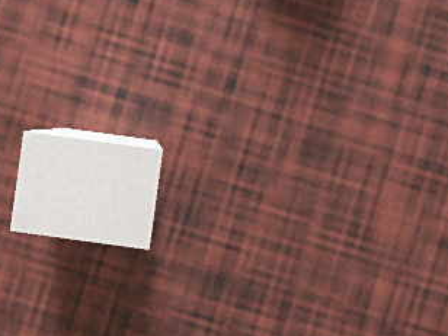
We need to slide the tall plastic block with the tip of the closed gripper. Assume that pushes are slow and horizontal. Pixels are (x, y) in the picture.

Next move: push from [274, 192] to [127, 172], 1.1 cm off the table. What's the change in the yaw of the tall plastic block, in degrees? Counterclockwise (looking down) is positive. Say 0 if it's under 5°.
0
